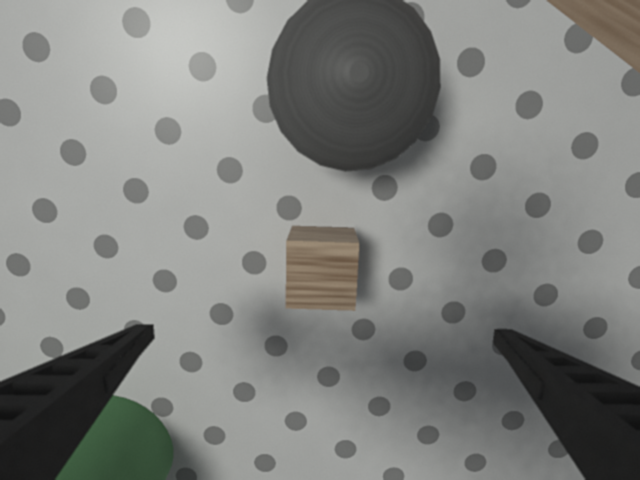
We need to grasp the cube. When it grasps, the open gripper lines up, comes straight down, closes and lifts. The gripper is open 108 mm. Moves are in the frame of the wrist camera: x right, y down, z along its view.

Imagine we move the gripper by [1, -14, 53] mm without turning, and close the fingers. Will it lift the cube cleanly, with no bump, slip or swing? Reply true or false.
true

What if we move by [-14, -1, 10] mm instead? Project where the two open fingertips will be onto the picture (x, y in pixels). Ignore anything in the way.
[125, 322] and [439, 326]

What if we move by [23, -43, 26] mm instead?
[242, 203] and [525, 206]

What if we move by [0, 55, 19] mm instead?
[175, 469] and [471, 475]

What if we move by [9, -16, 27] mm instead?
[206, 273] and [487, 276]

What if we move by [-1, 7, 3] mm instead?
[155, 351] and [486, 355]

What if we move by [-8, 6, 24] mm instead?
[158, 332] and [443, 336]

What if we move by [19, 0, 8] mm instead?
[220, 325] and [539, 330]
